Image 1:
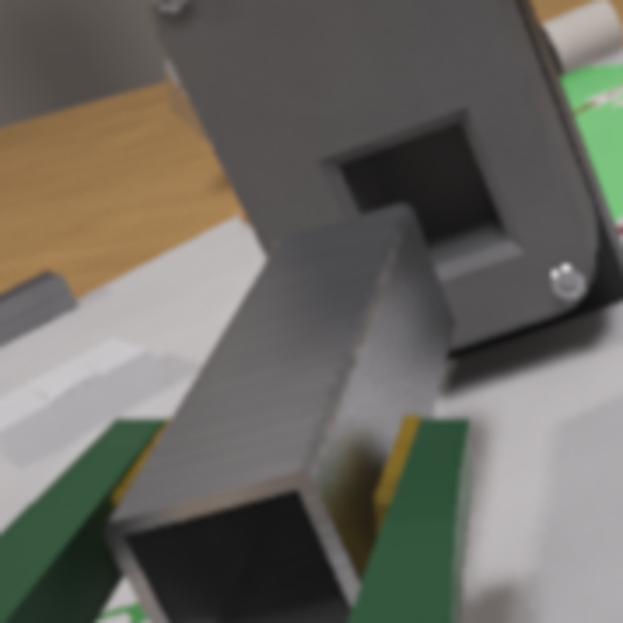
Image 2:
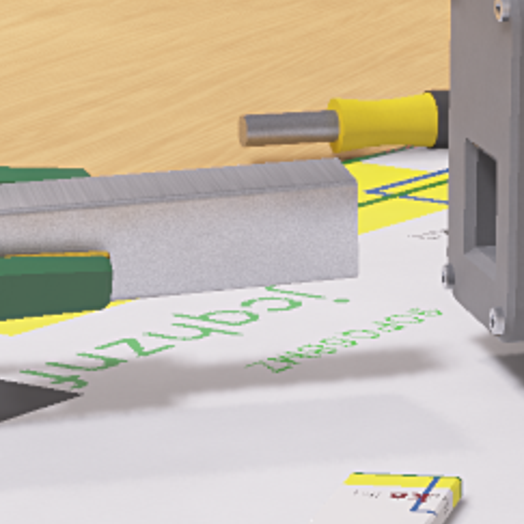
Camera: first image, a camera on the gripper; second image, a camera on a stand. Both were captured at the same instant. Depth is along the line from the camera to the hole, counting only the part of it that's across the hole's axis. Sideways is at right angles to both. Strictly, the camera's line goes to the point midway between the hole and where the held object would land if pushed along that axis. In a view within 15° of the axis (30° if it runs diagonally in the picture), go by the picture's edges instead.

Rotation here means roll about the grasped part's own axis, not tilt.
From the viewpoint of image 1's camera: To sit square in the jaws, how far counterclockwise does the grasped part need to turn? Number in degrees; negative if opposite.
-16
